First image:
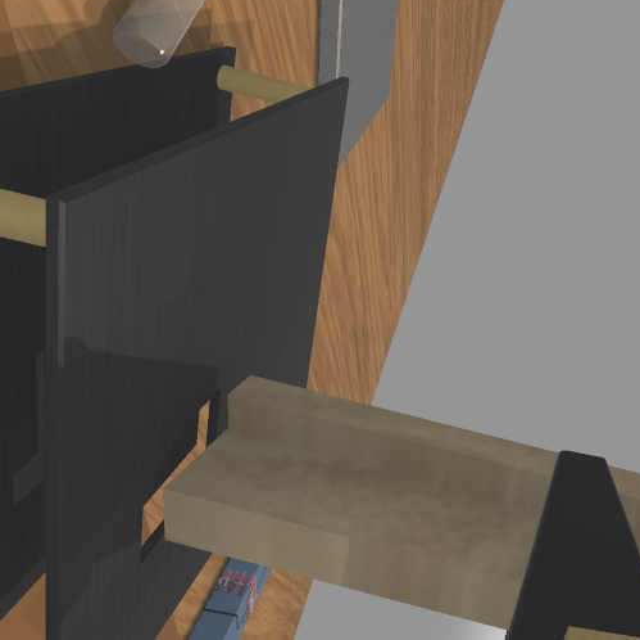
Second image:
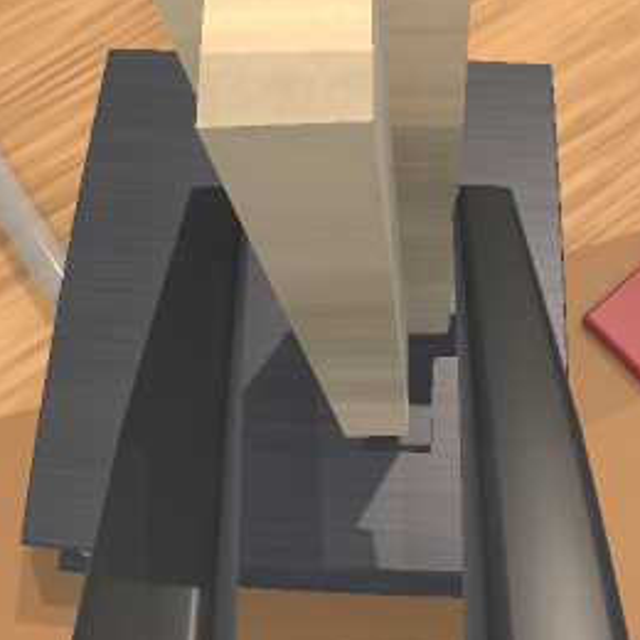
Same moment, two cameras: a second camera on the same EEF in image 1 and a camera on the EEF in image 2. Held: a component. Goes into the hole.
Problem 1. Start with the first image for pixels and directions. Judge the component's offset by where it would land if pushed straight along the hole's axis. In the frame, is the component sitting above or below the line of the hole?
Above
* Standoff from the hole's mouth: 3.8 mm

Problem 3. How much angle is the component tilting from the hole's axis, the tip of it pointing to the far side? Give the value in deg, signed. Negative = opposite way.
9

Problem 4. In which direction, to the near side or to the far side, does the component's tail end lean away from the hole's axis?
Near side
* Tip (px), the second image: (376, 364)
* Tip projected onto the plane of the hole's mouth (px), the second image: (376, 372)
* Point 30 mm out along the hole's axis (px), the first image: (365, 524)
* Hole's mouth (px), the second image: (398, 379)

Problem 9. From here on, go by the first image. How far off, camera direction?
1.6 mm too close to the camera.

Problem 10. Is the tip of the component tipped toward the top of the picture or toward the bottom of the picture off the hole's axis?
Up
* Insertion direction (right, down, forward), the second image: [0.00, 0.48, 0.88]
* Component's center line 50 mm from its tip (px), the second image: (356, 270)
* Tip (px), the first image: (210, 469)
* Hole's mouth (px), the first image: (181, 486)
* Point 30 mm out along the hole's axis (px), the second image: (407, 305)
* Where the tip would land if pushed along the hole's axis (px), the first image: (186, 464)

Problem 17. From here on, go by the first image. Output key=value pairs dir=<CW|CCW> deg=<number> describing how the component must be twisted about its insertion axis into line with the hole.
dir=CW deg=3

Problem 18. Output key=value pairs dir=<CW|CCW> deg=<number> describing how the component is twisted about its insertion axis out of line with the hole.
dir=CCW deg=3
